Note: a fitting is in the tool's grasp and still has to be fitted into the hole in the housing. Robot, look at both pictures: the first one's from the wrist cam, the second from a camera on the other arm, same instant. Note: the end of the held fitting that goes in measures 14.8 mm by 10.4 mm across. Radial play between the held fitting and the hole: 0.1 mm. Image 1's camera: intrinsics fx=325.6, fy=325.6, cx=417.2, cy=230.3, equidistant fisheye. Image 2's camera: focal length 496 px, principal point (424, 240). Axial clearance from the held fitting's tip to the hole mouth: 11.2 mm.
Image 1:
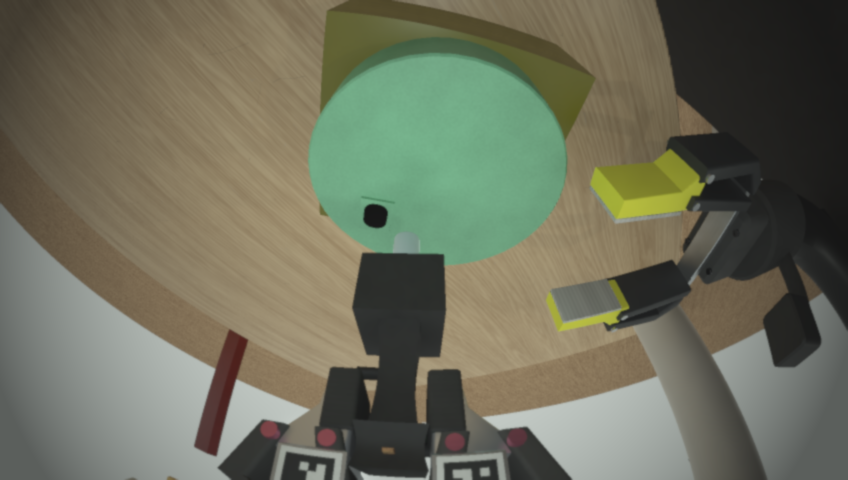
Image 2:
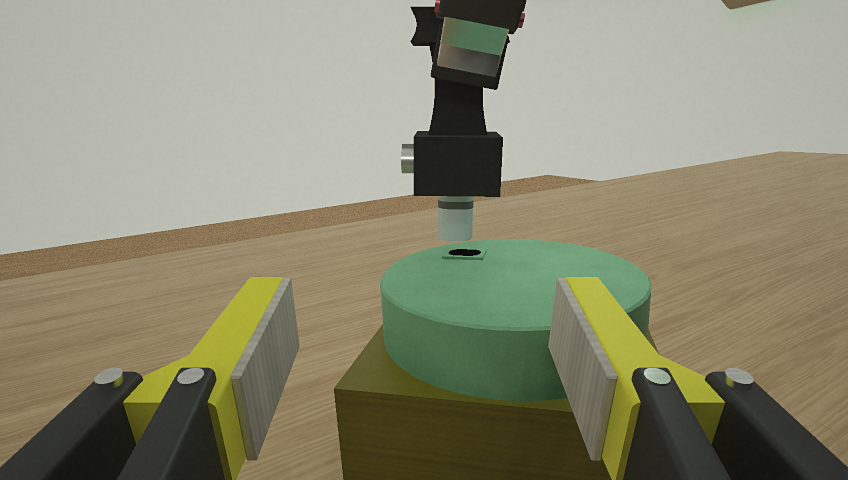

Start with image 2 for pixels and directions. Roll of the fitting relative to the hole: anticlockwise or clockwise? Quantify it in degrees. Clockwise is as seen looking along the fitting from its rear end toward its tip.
Anticlockwise, 11.4°
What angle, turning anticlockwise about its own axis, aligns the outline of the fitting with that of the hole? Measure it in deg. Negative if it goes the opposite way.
-11.4
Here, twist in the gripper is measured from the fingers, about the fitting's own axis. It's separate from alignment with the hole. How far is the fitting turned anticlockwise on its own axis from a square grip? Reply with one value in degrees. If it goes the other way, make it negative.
0.1
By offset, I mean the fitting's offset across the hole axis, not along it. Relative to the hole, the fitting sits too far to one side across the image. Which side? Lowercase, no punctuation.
left
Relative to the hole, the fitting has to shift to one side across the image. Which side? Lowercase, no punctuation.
right
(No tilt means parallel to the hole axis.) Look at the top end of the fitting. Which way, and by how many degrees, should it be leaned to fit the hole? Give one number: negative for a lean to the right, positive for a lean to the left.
+3.1°
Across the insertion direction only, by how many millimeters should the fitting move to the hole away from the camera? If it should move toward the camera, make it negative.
+14.9 mm
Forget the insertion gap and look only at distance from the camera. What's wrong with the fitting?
Too close to the camera.
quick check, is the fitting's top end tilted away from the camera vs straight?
no
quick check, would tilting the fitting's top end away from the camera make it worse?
no
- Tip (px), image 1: (407, 243)
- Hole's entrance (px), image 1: (375, 216)
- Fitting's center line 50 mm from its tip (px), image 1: (400, 352)
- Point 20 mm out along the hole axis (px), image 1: (368, 251)
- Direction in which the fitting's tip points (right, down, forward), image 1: [0.03, -0.69, 0.73]
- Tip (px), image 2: (454, 237)
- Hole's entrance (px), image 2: (464, 252)
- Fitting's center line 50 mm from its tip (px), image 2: (457, 118)
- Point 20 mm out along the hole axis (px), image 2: (463, 210)
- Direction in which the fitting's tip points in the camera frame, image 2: [0.00, 0.96, 0.29]
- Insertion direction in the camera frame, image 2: [0.05, 0.97, 0.26]
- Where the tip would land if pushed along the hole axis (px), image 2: (455, 262)
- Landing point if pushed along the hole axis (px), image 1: (409, 224)
